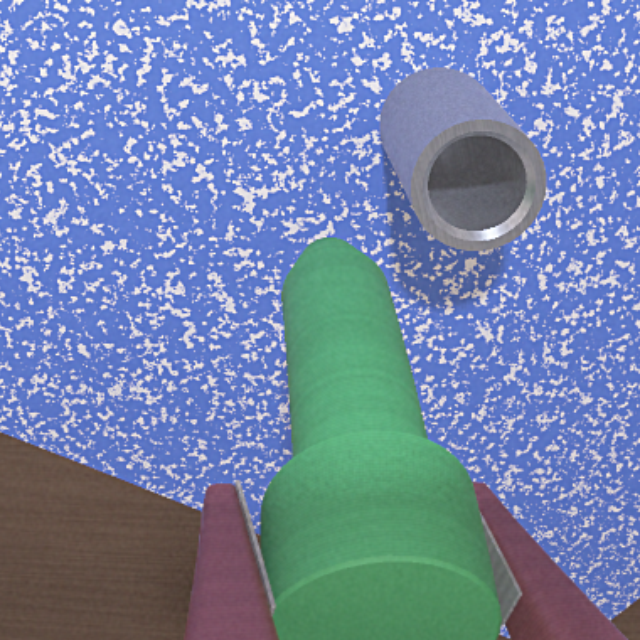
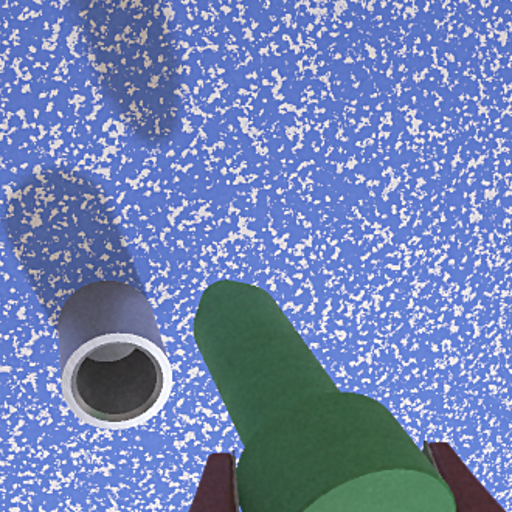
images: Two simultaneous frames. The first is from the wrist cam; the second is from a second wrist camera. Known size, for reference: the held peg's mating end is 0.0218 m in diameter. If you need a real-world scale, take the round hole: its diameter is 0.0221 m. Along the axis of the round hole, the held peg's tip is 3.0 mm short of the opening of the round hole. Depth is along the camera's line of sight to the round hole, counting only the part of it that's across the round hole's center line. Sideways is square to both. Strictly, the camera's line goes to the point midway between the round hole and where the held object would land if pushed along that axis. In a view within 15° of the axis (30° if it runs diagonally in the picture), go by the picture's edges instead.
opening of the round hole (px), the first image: [480, 187]
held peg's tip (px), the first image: [329, 263]
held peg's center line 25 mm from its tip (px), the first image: [341, 329]
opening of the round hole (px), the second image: [117, 383]
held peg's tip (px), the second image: [223, 302]
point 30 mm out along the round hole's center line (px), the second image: [129, 446]
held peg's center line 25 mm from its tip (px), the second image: [249, 347]
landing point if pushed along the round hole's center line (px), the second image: [221, 297]
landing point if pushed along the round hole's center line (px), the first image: [327, 256]
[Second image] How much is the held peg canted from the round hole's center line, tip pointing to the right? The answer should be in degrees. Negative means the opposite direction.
-1
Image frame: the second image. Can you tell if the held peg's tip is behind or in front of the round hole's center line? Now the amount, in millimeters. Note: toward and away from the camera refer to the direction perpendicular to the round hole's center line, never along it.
in front, 14.6 mm
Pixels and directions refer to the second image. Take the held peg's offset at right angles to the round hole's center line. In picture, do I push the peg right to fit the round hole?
No
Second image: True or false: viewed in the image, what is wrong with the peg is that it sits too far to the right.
True
